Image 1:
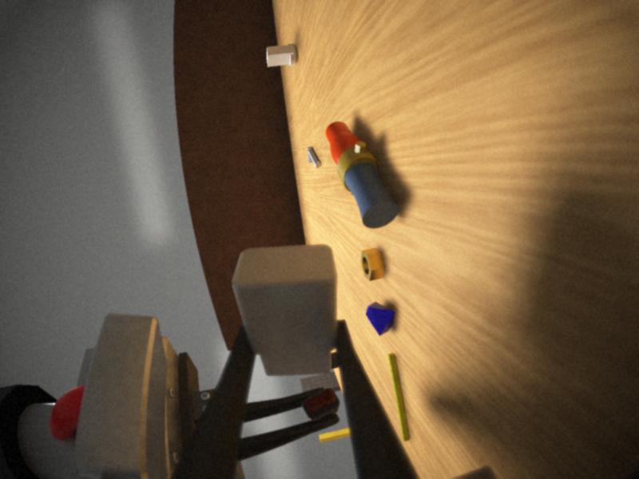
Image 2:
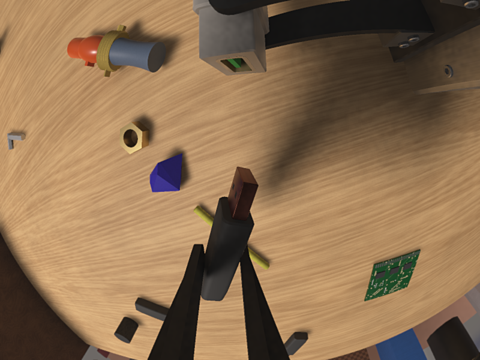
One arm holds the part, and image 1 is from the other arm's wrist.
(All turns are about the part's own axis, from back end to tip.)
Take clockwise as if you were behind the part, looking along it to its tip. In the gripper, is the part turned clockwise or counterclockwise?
Clockwise

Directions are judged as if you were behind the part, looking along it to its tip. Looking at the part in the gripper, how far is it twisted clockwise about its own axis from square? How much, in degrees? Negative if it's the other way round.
6
